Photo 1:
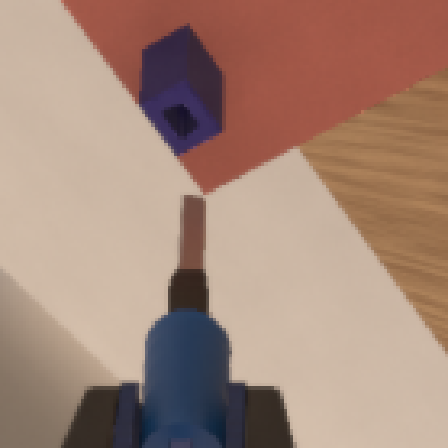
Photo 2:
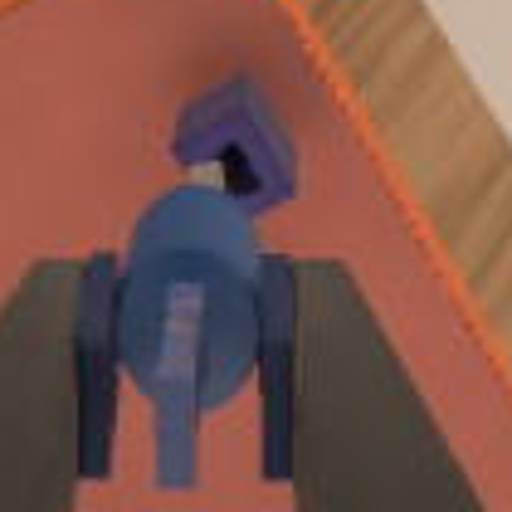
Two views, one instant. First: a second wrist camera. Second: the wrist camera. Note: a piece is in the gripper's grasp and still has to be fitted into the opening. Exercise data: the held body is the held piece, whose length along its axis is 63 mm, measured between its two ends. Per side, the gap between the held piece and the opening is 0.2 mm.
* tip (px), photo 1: (194, 208)
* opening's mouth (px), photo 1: (181, 120)
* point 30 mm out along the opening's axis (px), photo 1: (176, 257)
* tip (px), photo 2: (205, 187)
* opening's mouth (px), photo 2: (233, 172)
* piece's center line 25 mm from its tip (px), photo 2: (195, 264)
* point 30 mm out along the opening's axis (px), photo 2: (220, 276)
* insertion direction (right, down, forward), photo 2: [0.03, -0.32, 0.95]
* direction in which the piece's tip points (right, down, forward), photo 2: [0.01, -0.28, 0.96]
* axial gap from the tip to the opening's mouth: 15.8 mm
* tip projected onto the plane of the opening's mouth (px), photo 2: (212, 139)
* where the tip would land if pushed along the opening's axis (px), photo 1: (195, 139)

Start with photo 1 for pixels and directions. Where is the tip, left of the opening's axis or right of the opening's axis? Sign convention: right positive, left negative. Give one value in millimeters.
1.9

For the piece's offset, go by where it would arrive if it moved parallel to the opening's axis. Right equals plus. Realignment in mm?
-1.9 mm

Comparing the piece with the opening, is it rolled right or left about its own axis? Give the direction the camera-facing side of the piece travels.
right

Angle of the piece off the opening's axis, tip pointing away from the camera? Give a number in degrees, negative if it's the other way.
-3

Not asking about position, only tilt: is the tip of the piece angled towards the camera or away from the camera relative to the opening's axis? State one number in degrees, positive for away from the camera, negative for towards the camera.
-3

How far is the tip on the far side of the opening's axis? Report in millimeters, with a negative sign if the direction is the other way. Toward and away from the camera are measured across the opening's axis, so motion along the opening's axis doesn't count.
2.8

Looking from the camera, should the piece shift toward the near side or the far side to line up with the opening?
Near side
